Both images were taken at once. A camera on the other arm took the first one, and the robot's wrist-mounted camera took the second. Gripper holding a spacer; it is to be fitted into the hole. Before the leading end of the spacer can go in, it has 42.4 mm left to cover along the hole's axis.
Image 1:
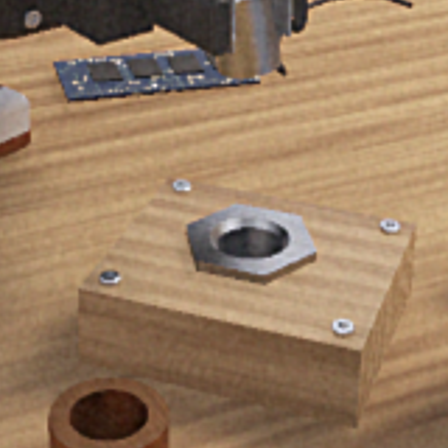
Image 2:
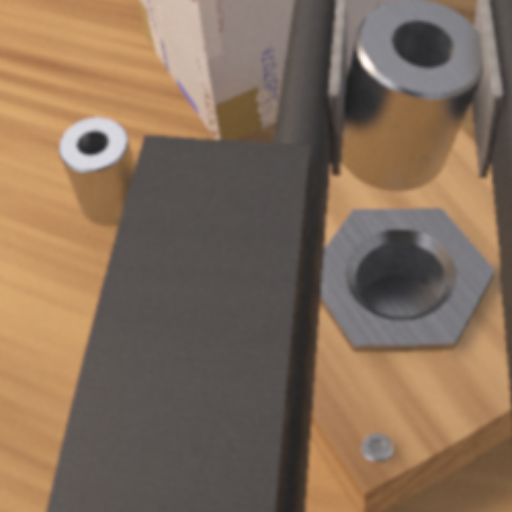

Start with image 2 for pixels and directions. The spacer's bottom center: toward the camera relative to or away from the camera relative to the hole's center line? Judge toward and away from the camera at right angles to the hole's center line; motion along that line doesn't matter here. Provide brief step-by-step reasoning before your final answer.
Image 2: bottom at (391, 142), hole at (401, 273)
Image 1: bottom at (250, 64), hole at (250, 237)
Let g be the gap along the axis, d the offset away from image 2's camera, and s the offset to the right in image 2
s ≈ -2.8 mm
In image 2 it looks 17.1 mm out along the axis: 0.52 g + 0.85 d + 0.02 s = 17.1
In image 1 it looks 39.5 mm out along the axis: 0.86 g - 0.41 d - 0.31 s = 39.5
Solving: g = 42.2 mm, d = -5.6 mm
Final answer: Toward
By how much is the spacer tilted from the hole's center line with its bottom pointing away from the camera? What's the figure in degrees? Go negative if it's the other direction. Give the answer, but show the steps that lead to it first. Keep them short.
If it were straight, the spacer would be seen about 40° from end-on
It's seen about 36° from end-on
Its tail end leans 40 - 36 = 4° toward the camera, so its bottom points away from the camera
Final answer: +4
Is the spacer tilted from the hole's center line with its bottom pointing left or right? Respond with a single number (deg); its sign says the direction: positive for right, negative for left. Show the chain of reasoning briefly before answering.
Bottom at (391, 142)
10 mm back along its center line: (406, 96)
If it were straight, that would be at (394, 89)
The difference has a component of 12.7 px right
At about 8.2 px/mm, that's 12.7 / 8.2 = 1.5 mm
Its tail end leans asin(1.5 / 10) = 9° that way, so its bottom points left
Final answer: -9
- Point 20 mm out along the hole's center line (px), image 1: (252, 162)
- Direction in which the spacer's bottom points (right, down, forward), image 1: [0.16, 0.92, 0.36]
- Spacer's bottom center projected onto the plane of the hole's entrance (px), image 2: (382, 299)
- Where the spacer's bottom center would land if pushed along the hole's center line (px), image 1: (245, 224)
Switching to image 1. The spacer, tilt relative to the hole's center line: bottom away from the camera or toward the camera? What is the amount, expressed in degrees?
Away, 2 degrees
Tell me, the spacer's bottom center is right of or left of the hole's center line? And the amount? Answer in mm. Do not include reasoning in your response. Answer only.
Left, 1.2 mm
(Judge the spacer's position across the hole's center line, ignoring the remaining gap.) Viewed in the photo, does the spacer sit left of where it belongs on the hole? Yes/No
Yes
